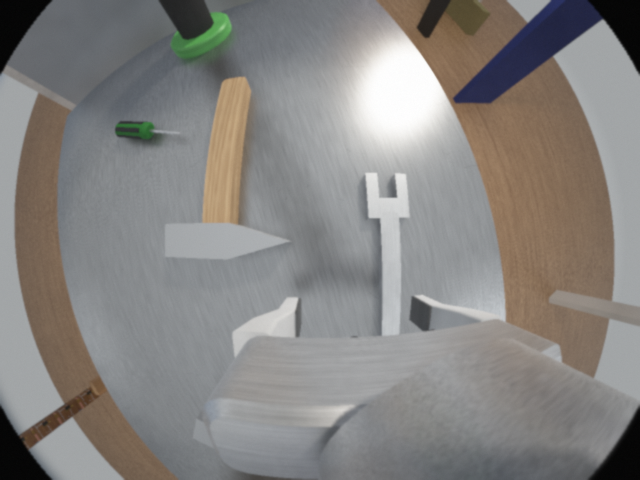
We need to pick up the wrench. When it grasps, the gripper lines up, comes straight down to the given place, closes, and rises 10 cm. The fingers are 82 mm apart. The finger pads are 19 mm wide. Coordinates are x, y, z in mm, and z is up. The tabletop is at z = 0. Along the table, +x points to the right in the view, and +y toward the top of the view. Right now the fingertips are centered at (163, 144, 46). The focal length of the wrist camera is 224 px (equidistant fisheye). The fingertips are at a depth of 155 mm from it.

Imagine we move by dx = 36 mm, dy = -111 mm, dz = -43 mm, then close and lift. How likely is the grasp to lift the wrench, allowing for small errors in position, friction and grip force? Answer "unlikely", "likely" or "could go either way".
unlikely
